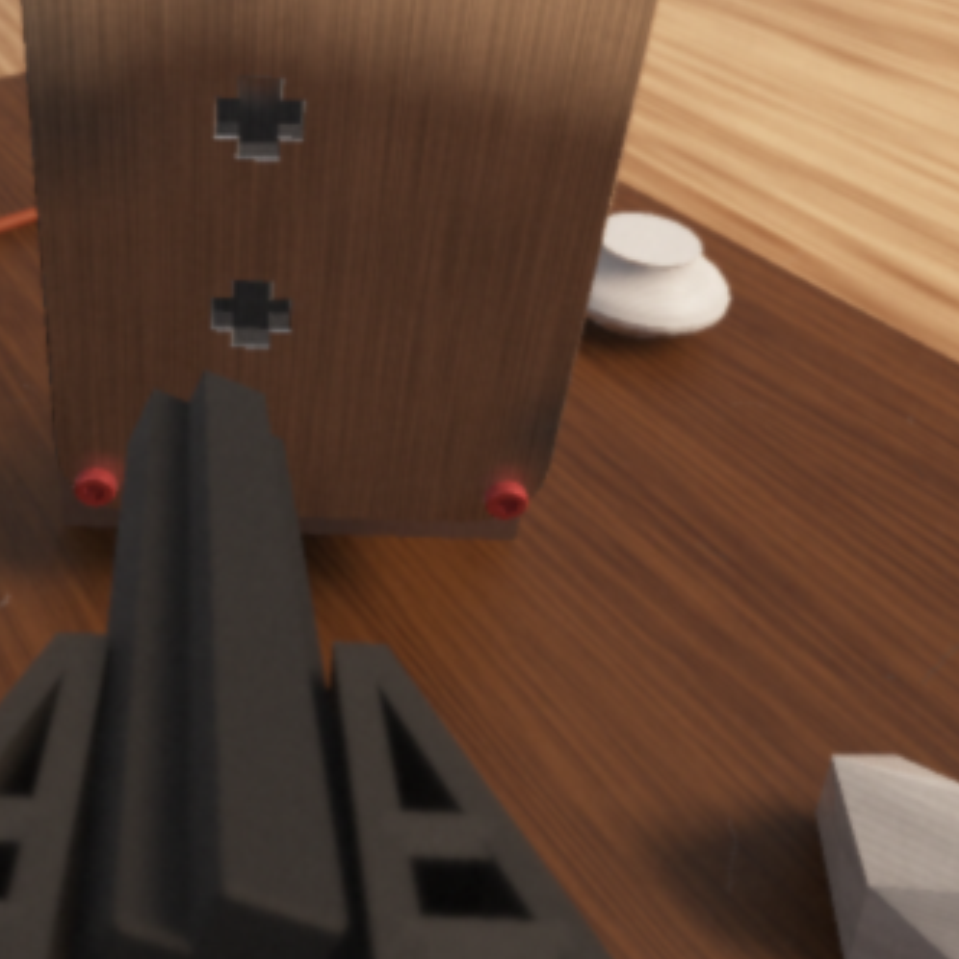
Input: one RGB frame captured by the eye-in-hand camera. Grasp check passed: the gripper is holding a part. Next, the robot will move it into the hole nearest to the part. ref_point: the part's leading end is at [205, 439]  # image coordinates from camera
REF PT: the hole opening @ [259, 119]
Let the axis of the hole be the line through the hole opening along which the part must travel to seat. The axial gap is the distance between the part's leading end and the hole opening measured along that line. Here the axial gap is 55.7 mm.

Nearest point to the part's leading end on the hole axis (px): [264, 461]
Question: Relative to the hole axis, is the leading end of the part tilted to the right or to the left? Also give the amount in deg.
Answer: Left, 3°
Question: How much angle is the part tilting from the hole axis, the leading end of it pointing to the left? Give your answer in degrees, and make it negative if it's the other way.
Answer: 3
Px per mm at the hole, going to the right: 8.9
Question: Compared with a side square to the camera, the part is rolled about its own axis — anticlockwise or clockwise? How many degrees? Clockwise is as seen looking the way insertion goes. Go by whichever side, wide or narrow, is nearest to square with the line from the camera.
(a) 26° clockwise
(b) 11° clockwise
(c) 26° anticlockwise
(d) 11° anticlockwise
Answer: a
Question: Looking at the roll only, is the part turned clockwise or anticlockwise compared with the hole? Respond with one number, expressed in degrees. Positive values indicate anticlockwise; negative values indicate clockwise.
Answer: -23
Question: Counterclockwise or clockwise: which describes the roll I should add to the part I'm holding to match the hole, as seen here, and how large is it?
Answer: Counterclockwise, 23°.
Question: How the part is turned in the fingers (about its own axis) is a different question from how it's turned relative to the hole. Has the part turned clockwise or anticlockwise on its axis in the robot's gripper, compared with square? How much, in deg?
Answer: Clockwise, 23°
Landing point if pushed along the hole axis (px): [223, 103]
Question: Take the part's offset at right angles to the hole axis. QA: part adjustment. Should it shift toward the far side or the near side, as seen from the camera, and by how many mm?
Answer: Far side, 2 mm
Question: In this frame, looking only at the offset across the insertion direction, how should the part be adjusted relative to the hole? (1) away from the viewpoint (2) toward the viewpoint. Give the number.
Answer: 1
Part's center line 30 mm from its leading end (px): [216, 772]
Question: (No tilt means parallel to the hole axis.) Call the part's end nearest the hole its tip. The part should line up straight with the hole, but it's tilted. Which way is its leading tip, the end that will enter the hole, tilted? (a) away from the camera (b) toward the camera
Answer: a
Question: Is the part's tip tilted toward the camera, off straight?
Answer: No.
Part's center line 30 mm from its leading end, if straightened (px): [181, 893]
